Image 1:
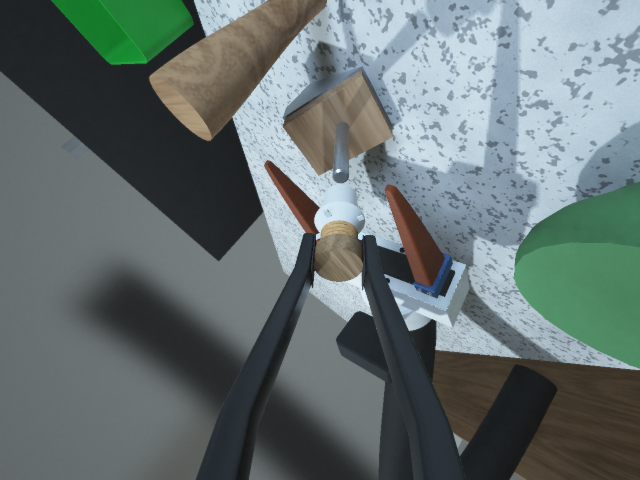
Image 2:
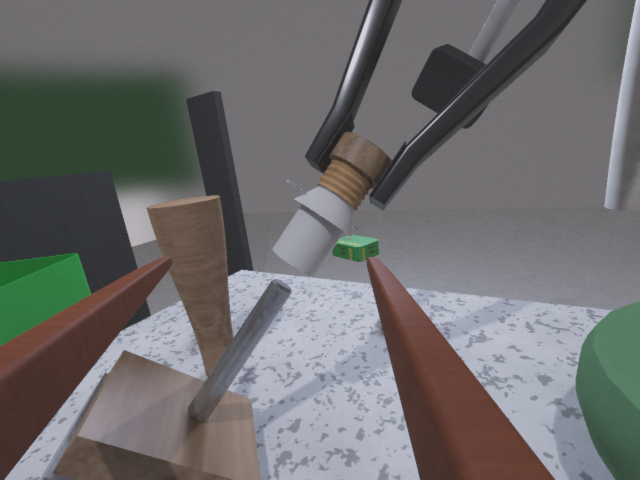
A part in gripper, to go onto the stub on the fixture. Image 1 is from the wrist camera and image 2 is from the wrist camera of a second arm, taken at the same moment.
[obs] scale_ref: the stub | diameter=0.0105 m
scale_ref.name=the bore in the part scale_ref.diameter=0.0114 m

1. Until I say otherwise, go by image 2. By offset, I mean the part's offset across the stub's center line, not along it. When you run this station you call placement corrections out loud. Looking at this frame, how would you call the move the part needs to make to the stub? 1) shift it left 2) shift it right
2
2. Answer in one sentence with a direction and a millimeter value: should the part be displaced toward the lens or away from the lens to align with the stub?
It should be displaced 7.5 mm away from the lens.
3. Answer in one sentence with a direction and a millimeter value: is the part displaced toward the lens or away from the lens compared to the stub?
It is displaced 7.5 mm toward the lens.
